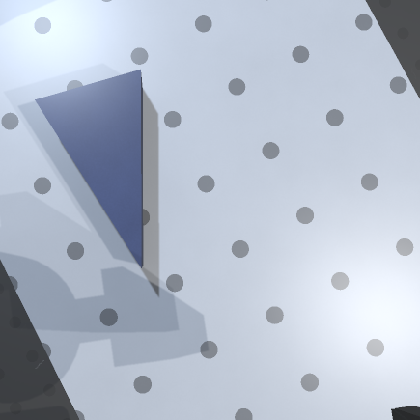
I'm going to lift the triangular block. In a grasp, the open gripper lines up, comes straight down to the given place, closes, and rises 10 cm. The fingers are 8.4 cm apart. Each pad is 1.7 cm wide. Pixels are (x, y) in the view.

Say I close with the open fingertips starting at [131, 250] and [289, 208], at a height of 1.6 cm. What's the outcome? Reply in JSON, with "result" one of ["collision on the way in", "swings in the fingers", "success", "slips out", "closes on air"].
{"result": "collision on the way in"}
